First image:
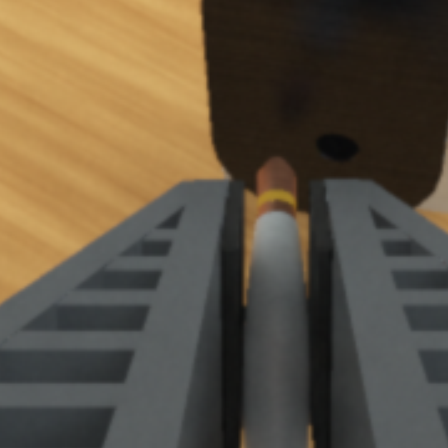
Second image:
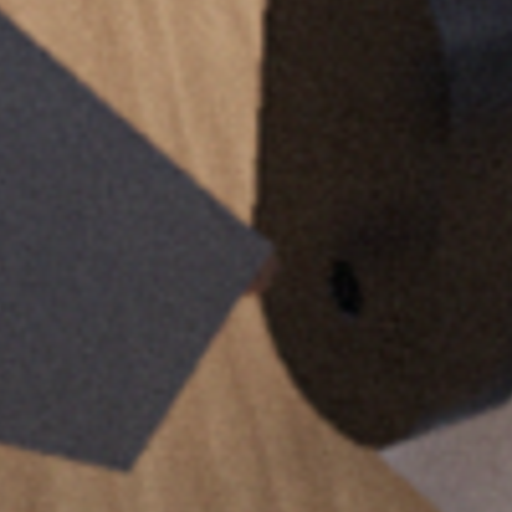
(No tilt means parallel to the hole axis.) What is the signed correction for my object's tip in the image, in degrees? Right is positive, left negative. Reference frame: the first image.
9.2°
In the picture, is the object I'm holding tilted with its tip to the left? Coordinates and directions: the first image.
Yes
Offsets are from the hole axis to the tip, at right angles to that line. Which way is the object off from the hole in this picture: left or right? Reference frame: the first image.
left
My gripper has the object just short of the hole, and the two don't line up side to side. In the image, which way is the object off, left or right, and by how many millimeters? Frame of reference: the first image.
Left, 5.5 mm
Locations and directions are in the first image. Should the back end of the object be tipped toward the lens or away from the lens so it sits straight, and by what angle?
Away from the lens, 11.4°
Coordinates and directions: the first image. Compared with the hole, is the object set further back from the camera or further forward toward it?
Further back
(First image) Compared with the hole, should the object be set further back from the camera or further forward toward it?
Further forward
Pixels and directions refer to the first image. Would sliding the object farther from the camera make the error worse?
Yes
